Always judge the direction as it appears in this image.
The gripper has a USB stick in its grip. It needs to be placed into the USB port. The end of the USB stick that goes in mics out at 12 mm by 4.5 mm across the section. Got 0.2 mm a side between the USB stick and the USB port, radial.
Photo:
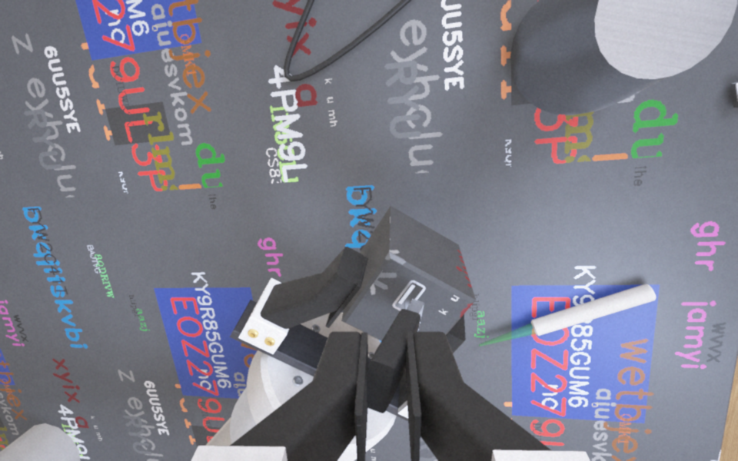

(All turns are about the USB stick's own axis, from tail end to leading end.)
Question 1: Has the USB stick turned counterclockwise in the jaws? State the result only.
No
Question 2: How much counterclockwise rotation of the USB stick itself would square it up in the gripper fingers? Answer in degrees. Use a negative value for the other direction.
+10
